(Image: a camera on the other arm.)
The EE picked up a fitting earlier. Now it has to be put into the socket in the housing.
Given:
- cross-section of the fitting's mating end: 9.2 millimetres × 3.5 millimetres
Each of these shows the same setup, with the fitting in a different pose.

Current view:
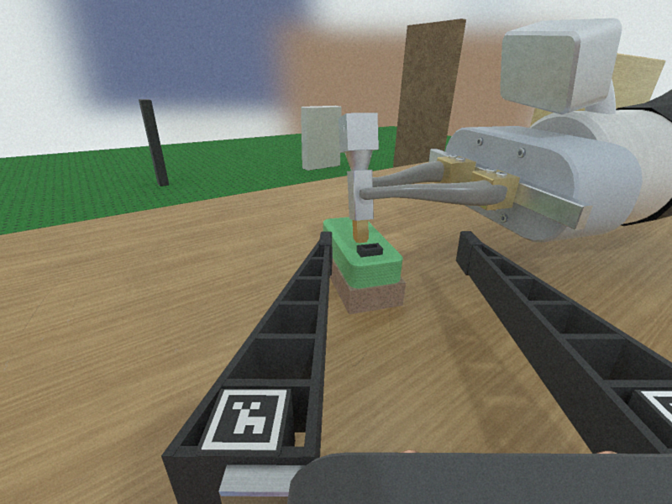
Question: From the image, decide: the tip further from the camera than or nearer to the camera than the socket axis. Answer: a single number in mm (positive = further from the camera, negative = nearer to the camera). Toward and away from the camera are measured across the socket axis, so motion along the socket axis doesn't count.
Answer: -1.6
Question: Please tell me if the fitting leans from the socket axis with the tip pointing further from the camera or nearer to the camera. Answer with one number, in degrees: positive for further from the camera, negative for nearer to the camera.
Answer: -15
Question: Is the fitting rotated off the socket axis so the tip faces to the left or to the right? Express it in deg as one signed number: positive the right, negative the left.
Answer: 6
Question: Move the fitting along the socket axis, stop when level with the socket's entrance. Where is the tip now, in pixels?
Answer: [361, 247]

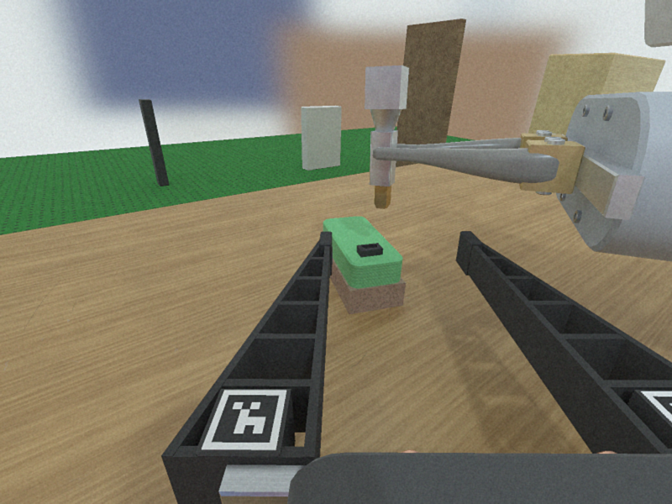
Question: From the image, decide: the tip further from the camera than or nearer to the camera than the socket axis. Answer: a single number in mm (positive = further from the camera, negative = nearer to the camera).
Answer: 1.7
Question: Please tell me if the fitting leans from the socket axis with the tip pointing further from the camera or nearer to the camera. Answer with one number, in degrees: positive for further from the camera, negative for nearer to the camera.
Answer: -3
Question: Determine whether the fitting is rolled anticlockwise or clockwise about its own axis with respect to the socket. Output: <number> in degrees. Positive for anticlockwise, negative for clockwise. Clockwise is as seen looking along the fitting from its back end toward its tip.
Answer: -40
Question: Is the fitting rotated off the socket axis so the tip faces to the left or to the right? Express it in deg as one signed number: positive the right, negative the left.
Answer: 2
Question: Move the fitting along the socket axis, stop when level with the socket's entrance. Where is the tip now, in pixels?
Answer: [377, 245]

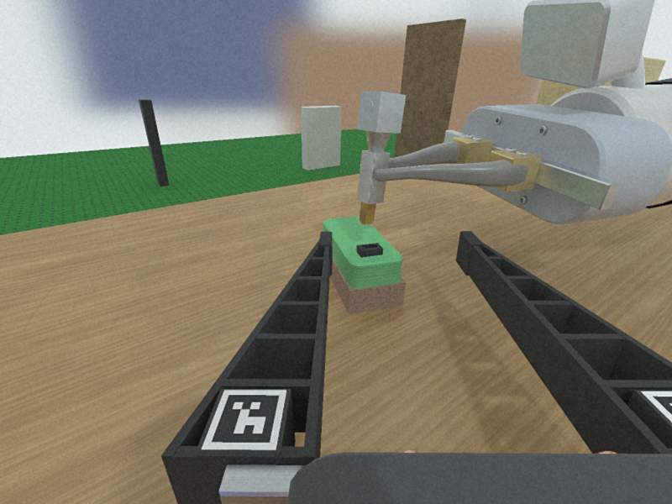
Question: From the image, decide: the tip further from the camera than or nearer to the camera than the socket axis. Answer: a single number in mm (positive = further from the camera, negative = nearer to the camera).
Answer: 3.7
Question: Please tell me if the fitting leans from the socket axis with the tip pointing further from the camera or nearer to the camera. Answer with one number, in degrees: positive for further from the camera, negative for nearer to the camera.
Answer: -5
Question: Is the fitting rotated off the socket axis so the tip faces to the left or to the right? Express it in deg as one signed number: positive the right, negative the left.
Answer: -3
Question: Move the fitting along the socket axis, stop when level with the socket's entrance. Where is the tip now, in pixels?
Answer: [365, 243]

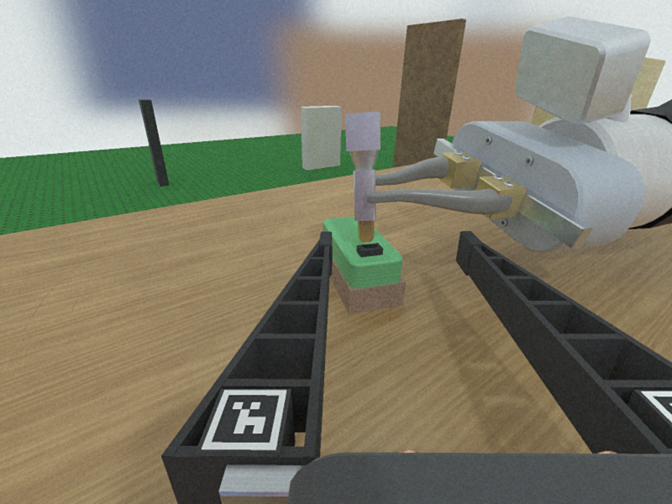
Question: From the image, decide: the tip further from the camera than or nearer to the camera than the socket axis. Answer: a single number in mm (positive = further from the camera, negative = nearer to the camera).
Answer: -1.1
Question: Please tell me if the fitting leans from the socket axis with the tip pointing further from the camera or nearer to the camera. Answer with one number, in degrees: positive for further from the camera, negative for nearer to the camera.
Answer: -11
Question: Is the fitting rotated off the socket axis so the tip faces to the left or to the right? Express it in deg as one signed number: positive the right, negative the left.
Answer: 5
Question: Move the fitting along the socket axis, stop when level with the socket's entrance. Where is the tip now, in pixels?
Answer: [365, 246]

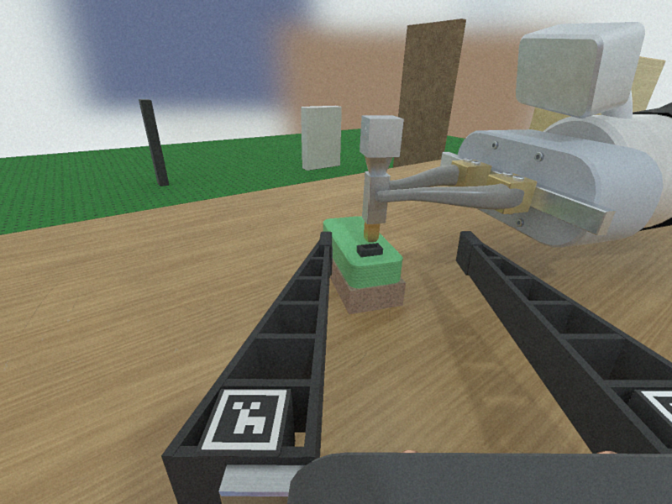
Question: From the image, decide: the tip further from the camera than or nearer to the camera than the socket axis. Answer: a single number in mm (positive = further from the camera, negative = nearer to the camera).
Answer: 3.9
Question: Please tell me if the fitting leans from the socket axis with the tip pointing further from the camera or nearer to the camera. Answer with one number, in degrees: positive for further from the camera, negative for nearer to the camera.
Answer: 0
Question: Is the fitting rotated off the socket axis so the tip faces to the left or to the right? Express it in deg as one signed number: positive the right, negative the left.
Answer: 0
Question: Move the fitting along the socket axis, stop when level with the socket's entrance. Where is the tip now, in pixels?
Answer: [371, 243]

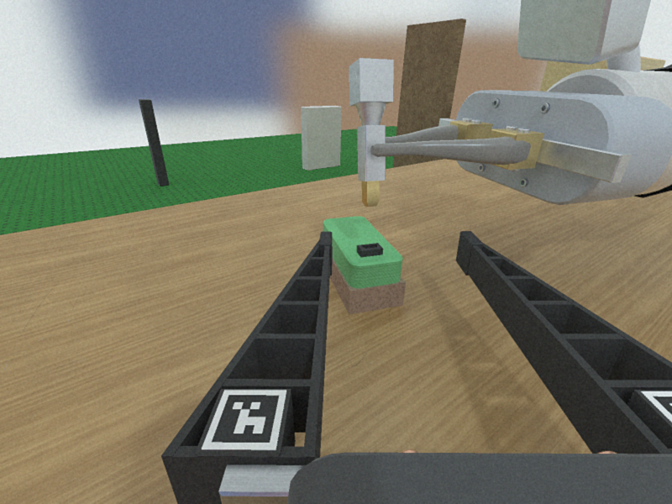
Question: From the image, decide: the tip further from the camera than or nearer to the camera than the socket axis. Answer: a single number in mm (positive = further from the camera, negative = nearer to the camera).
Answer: -5.1
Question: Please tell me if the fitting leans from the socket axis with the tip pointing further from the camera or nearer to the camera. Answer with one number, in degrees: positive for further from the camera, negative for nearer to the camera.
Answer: -12
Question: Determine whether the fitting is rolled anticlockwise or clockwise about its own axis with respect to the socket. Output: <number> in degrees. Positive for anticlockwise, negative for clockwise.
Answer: 1
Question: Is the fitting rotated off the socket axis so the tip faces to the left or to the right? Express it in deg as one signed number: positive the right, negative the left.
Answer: 5
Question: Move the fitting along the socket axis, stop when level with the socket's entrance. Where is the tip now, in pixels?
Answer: [368, 250]

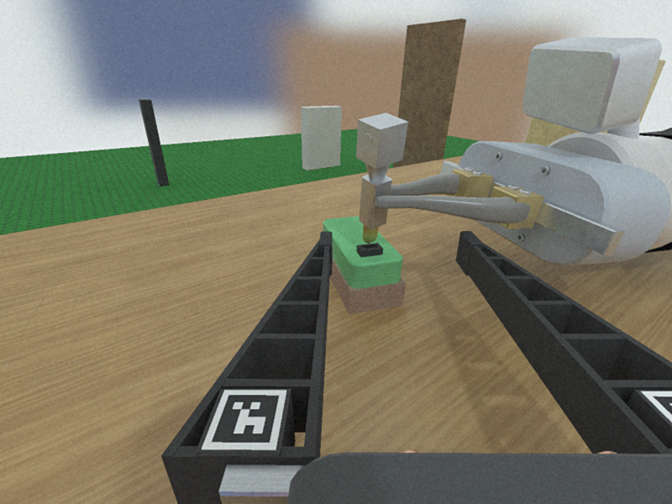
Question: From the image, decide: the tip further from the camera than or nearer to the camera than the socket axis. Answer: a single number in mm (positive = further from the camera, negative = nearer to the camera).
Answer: 0.0
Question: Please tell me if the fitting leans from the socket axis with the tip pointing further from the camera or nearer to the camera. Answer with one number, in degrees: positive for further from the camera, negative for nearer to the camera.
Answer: 12
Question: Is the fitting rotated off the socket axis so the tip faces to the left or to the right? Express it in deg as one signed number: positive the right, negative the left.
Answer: -1
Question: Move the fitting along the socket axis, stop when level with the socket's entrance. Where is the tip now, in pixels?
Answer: [370, 246]

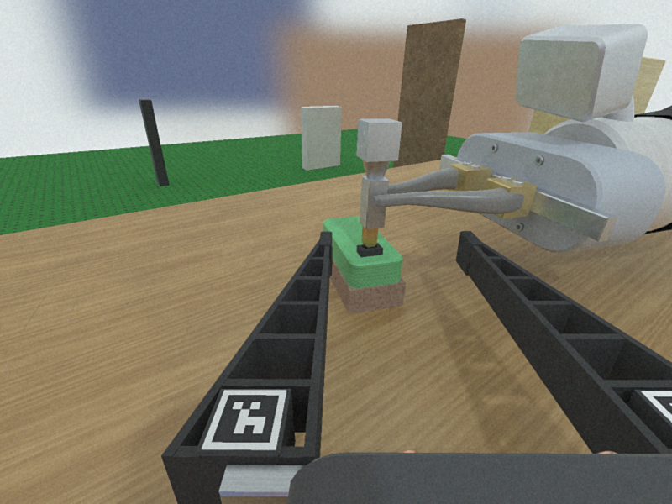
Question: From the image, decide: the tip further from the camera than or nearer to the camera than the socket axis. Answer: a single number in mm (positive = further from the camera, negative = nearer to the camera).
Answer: 0.0
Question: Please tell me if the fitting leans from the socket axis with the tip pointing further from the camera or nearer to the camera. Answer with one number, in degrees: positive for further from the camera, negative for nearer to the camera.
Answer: 0
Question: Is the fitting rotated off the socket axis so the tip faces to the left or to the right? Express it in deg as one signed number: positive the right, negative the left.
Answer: 0
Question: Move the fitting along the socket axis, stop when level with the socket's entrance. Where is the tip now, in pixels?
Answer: [370, 246]
